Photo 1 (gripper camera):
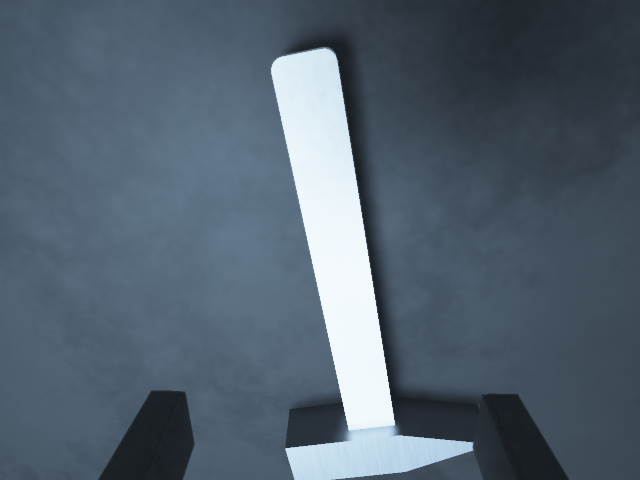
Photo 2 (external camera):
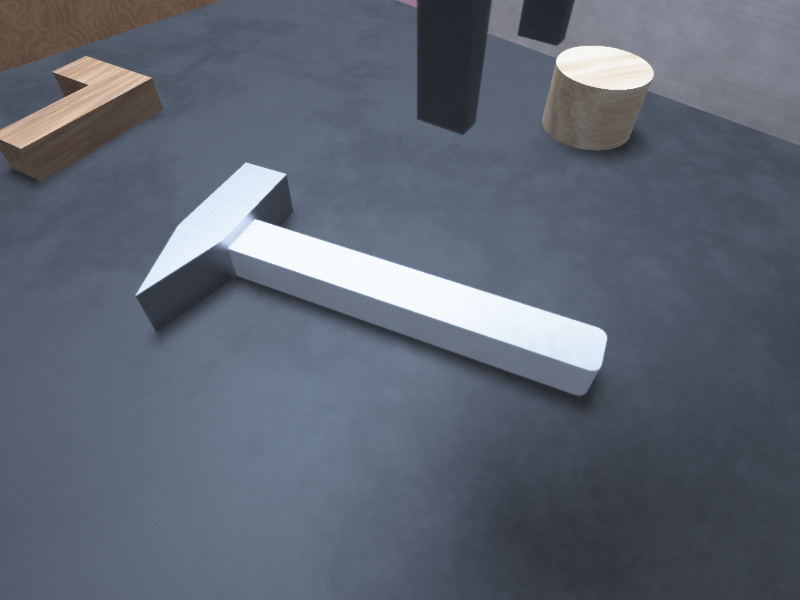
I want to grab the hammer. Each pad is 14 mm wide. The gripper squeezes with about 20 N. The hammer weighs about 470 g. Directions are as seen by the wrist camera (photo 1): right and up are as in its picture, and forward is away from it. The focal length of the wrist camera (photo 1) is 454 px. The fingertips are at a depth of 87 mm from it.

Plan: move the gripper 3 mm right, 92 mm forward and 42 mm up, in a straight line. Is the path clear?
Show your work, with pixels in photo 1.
Path of the gripper's tip: (332, 419) to (332, 220)
Height above the table: 124 mm to 23 mm
Nothing is in the way.
Answer: Yes

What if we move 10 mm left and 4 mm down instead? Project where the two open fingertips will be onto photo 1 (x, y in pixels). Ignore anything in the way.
(139, 441) and (424, 444)

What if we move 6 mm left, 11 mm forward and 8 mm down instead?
(178, 436) and (433, 439)
